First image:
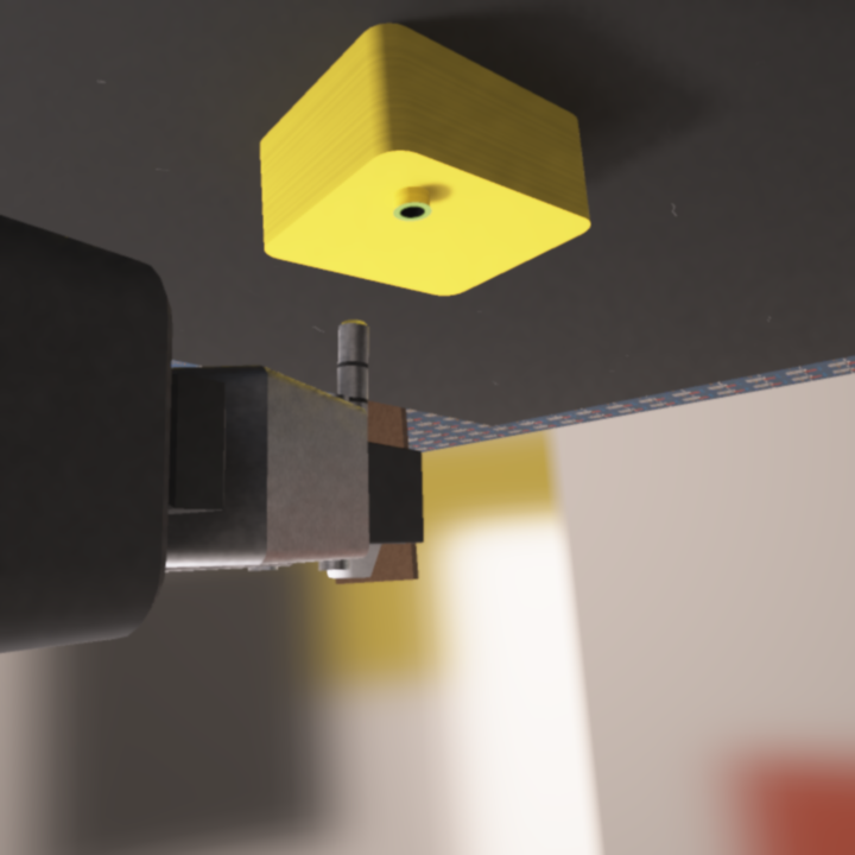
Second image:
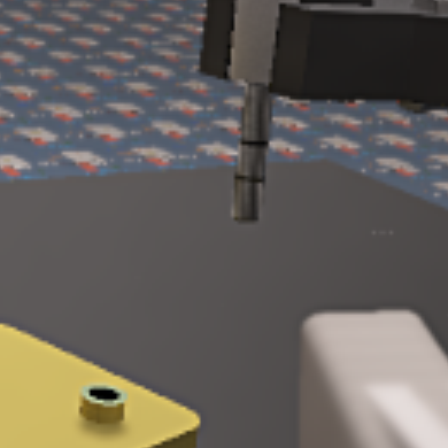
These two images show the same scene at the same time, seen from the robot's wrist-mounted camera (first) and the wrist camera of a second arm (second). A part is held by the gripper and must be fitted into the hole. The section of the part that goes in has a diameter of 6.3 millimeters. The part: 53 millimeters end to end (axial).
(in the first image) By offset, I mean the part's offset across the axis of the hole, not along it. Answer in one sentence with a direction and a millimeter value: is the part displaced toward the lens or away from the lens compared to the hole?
It is displaced 24.9 mm toward the lens.
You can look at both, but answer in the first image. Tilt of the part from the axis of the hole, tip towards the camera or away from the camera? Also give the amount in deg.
2.8° towards
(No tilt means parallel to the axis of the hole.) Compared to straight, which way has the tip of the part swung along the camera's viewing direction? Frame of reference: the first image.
Toward the camera
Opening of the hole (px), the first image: (412, 212)
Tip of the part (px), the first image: (353, 322)
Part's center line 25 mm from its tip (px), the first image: (352, 439)
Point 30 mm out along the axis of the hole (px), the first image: (421, 324)
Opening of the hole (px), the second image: (104, 394)
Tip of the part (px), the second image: (245, 220)
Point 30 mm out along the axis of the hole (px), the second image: (122, 259)
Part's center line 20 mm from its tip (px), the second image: (255, 127)
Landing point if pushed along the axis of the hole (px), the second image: (219, 380)
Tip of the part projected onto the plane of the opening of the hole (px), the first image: (343, 162)
